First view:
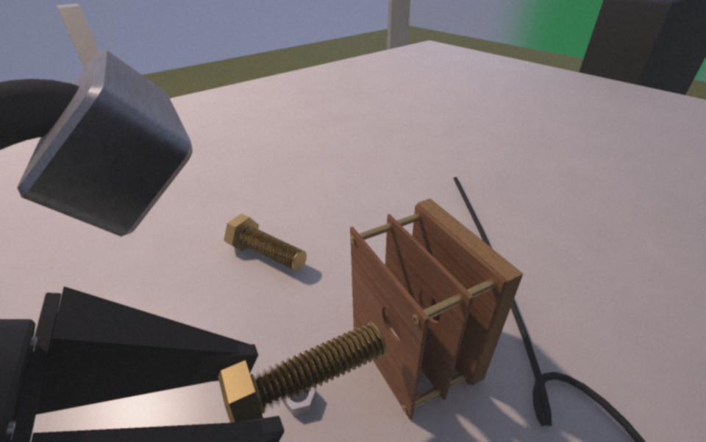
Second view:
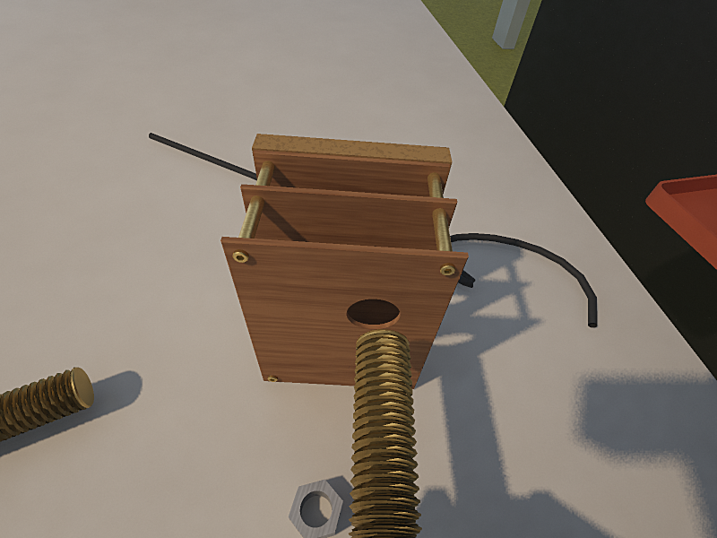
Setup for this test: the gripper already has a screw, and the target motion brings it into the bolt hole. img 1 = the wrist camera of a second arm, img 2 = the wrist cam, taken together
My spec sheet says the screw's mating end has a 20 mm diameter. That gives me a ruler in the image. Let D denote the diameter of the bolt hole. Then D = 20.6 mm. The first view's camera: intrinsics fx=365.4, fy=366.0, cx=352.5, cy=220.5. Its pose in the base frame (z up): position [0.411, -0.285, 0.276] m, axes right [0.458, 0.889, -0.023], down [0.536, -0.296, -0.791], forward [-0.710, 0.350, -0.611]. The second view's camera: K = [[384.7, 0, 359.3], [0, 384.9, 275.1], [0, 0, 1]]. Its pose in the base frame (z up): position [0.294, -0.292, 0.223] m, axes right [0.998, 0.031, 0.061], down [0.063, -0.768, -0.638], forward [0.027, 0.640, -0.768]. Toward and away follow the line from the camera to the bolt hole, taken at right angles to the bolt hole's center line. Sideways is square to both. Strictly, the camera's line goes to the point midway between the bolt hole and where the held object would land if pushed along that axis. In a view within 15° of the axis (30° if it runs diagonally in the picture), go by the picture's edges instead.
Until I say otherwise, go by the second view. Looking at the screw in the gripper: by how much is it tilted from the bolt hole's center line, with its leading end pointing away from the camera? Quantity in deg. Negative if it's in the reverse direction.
1.4

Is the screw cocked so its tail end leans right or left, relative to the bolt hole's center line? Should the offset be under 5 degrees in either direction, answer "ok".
ok

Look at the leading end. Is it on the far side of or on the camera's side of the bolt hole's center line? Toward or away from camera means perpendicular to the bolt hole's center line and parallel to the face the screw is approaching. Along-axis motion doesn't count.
Far side

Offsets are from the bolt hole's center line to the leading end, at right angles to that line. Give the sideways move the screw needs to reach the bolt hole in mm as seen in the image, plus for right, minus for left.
-3.5 mm

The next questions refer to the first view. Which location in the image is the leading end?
(377, 338)

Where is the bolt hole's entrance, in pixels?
(391, 323)

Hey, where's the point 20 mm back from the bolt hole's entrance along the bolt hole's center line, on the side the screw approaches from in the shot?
(360, 338)

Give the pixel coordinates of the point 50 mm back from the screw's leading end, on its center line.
(292, 377)

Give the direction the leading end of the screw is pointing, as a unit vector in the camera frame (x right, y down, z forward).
[0.89, -0.28, 0.37]

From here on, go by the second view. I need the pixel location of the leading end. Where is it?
(382, 342)

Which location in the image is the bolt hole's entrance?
(373, 314)

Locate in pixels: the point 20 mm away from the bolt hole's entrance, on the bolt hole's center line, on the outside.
(372, 362)

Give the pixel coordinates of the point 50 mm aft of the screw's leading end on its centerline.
(384, 496)

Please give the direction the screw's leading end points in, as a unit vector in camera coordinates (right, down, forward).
[0.03, -0.75, 0.66]

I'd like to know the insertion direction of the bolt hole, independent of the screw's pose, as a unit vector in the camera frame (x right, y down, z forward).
[0.03, -0.77, 0.64]

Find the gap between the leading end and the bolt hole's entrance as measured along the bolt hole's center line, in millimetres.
11.0 mm

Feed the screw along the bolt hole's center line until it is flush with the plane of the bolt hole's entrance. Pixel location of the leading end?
(382, 317)

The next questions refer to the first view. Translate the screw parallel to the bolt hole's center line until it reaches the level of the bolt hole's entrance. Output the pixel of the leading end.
(394, 330)

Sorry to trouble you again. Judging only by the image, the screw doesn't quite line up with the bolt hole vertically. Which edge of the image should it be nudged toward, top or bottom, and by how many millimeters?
Top, 3.9 mm

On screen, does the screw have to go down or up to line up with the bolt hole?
Up

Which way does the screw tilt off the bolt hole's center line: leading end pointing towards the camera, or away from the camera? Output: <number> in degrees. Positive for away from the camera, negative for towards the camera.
1.3
